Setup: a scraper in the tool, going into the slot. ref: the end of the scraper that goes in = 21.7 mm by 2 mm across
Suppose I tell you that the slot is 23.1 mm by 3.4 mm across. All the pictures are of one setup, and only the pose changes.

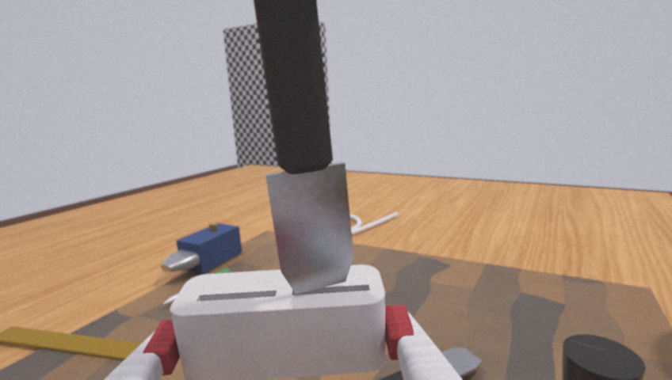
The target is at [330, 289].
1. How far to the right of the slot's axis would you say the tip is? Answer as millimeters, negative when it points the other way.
-3.0
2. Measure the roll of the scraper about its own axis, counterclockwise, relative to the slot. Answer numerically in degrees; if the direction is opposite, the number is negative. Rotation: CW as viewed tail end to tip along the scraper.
+14

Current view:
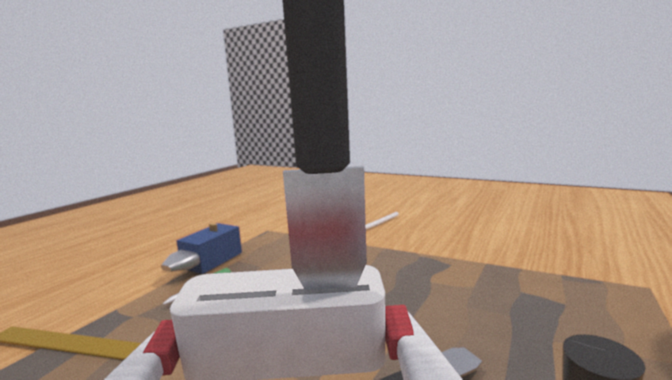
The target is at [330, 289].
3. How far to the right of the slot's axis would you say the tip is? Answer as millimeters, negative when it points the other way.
0.0
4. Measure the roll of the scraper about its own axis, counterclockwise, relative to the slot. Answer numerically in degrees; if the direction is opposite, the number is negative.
0

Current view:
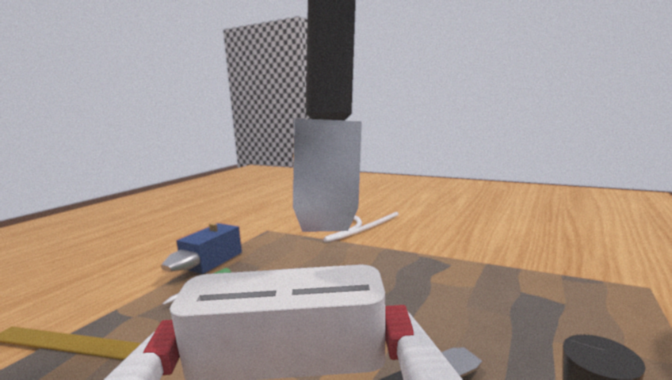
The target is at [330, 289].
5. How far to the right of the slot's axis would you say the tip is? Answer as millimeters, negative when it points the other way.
-0.6
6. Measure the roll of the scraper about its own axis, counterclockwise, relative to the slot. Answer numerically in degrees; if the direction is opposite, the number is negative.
+9

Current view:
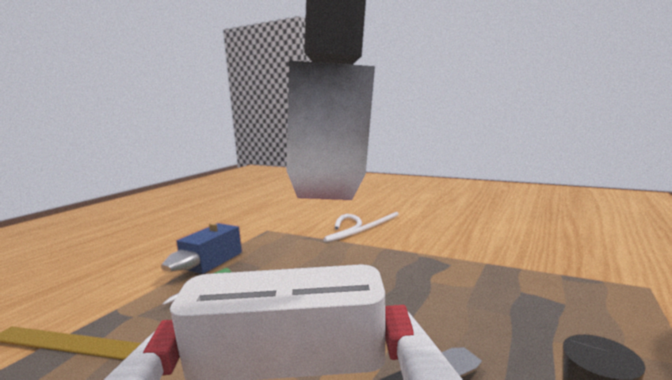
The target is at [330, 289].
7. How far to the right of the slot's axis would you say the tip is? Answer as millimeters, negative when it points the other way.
-0.1
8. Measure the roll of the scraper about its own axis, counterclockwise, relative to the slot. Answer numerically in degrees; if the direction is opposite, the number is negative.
+2

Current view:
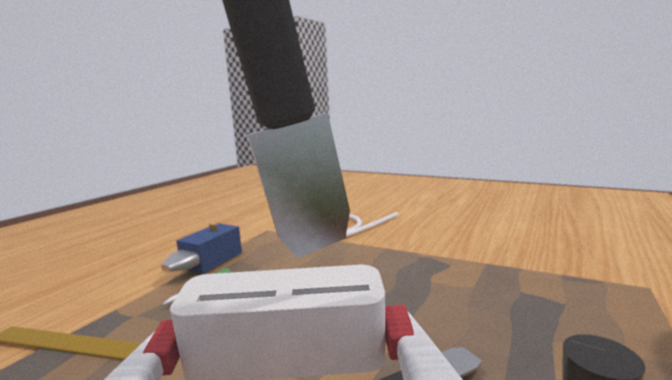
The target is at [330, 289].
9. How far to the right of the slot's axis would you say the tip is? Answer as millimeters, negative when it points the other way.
-2.0
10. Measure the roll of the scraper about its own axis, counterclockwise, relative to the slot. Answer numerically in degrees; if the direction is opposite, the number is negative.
+21
